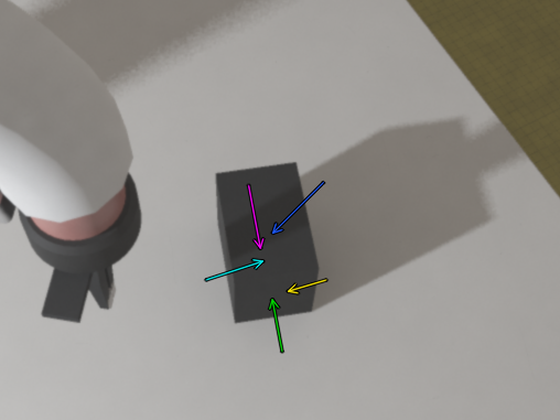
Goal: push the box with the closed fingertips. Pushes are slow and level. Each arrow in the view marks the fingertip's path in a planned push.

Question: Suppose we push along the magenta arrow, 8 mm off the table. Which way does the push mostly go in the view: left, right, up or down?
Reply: down

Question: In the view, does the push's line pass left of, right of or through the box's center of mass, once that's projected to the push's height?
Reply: Through it

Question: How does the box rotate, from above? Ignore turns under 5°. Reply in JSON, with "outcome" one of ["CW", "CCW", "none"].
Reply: {"outcome": "none"}
